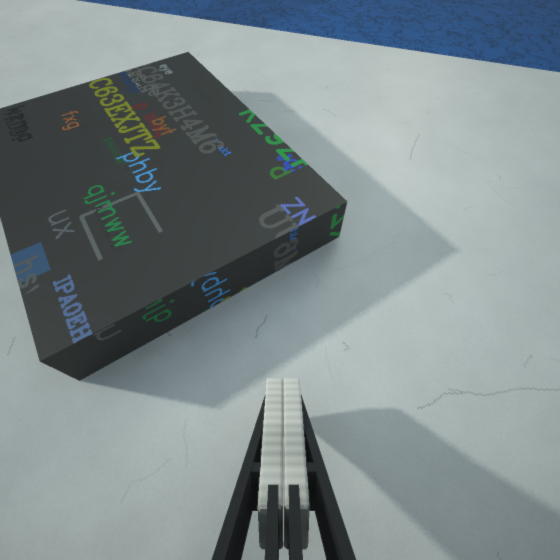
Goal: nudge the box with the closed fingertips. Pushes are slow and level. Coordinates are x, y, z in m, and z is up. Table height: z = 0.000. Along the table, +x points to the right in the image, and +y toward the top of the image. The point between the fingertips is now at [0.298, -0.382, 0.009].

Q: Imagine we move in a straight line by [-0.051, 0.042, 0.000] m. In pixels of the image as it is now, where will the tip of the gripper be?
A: [147, 280]

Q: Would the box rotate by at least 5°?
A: Yes
